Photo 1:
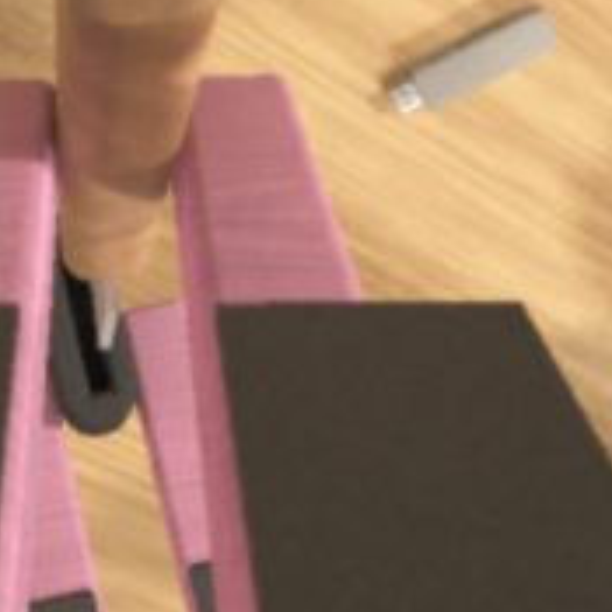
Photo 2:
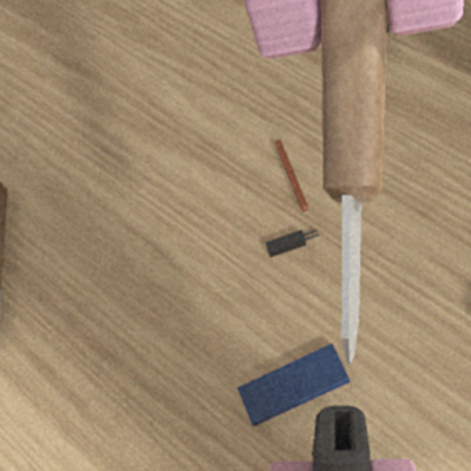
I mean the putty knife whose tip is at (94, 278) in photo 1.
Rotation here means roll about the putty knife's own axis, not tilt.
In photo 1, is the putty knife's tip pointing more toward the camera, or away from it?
Away

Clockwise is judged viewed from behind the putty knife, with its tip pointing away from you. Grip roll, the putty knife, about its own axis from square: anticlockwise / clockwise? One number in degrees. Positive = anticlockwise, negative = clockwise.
5

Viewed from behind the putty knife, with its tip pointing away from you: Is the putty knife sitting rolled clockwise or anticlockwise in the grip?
Anticlockwise
